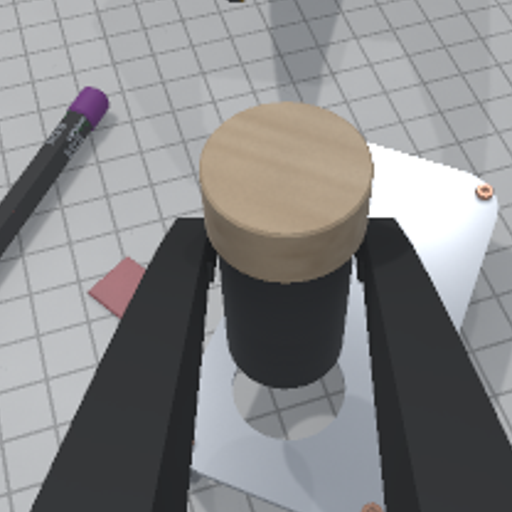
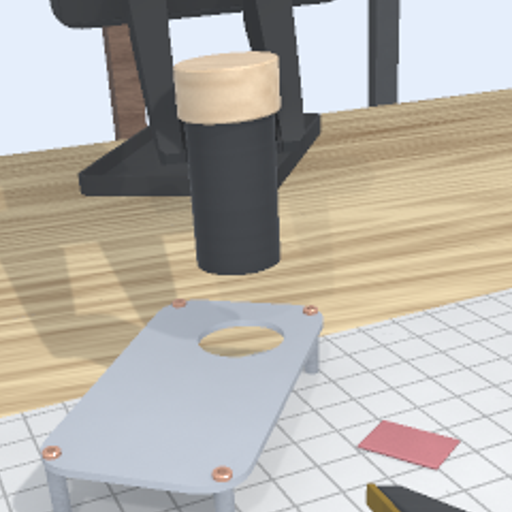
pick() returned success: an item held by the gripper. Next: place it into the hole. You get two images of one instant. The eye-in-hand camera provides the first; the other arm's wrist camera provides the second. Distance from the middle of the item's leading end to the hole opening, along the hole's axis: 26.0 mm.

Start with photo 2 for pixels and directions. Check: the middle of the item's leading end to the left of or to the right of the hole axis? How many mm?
0.9 mm right
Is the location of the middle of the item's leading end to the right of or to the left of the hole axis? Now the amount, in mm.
0.9 mm right
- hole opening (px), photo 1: [288, 386]
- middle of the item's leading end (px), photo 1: [285, 335]
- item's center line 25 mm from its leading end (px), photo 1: [285, 273]
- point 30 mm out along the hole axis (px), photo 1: [289, 325]
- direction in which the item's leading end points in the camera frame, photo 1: [0.00, 0.56, 0.83]
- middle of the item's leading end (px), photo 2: [238, 260]
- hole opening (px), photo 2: [240, 337]
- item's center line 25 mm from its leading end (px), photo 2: [233, 179]
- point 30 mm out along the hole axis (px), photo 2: [235, 248]
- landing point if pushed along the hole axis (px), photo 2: [243, 336]
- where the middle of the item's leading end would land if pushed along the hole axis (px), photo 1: [285, 387]
